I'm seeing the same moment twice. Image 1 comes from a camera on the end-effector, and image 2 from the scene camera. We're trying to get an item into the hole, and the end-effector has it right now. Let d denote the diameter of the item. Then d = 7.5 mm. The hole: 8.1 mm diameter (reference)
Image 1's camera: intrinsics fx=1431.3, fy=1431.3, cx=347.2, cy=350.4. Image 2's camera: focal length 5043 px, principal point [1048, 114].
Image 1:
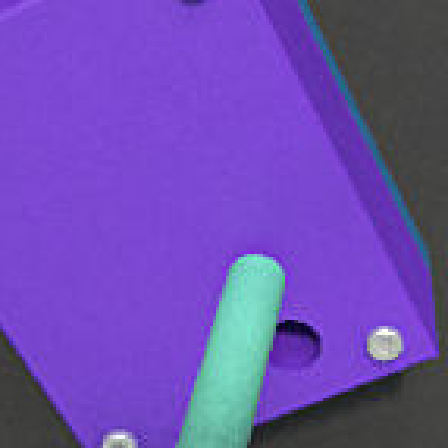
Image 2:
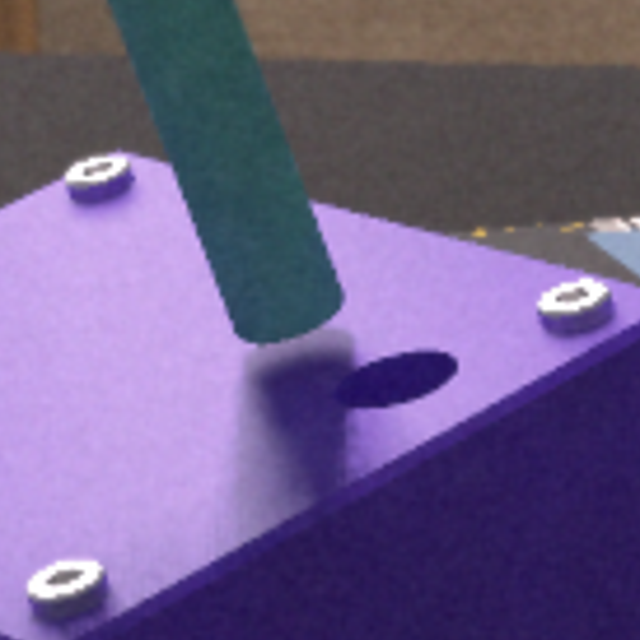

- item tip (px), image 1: [256, 279]
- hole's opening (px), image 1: [291, 345]
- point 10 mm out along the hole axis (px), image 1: [288, 387]
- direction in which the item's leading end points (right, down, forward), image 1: [0.09, -0.57, 0.82]
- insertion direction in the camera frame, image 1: [0.00, -0.53, 0.85]
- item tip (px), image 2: [289, 313]
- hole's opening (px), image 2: [396, 379]
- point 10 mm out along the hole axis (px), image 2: [358, 238]
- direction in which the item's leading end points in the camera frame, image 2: [0.25, 0.86, 0.44]
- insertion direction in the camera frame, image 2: [0.19, 0.91, 0.37]
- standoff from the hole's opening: 2.0 mm
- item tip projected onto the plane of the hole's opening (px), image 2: [297, 341]
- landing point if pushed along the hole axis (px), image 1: [257, 272]

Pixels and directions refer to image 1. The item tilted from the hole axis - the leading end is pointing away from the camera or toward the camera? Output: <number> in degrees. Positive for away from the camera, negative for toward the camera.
-3

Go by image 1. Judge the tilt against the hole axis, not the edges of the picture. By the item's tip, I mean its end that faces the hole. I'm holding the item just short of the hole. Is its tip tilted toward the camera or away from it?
Toward the camera.

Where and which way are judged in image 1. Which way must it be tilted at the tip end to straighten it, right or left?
left

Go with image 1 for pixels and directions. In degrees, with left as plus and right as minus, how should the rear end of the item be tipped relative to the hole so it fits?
-4°

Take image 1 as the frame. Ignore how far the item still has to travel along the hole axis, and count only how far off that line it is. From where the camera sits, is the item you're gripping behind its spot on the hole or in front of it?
In front

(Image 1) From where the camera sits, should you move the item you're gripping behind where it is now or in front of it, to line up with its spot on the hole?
Behind

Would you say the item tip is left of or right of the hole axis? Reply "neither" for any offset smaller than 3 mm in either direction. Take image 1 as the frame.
left

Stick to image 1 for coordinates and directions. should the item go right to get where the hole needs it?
yes

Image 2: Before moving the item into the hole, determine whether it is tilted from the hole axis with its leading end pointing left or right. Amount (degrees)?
right, 4°

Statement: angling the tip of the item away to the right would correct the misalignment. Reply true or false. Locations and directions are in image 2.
false
